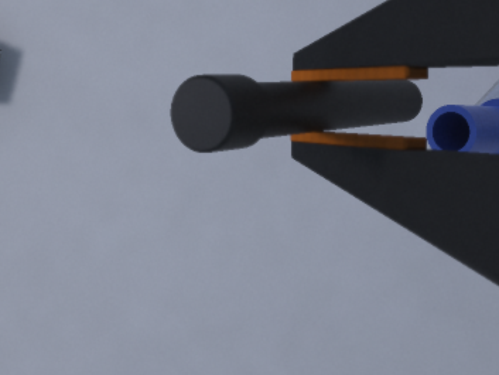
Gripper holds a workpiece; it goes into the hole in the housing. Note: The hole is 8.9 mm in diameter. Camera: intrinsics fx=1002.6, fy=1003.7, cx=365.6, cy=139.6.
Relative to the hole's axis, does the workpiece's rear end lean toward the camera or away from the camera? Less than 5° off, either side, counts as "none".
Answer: none
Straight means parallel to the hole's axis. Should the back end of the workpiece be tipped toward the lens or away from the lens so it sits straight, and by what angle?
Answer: Away from the lens, 2°
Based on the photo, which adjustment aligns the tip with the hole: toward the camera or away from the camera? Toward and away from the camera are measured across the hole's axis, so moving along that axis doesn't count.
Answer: toward
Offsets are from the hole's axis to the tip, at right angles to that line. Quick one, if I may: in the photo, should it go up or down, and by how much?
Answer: Down, 6 mm
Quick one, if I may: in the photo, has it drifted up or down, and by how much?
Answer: Up, 6 mm
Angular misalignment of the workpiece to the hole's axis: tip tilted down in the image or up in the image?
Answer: up
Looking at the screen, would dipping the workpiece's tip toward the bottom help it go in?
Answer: Yes
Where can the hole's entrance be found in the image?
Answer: (450,131)
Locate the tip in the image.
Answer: (404,100)
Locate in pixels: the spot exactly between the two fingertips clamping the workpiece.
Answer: (300,105)
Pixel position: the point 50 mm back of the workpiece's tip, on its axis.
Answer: (281,108)
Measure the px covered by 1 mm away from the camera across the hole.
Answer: 4.2
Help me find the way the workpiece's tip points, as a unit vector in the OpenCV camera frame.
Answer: [0.42, -0.06, 0.91]
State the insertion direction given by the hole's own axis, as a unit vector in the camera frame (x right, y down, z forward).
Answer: [0.45, -0.02, 0.89]
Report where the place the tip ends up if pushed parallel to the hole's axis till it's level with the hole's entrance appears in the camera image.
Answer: (445,102)
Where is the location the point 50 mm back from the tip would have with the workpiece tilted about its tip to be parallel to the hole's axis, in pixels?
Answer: (272,95)
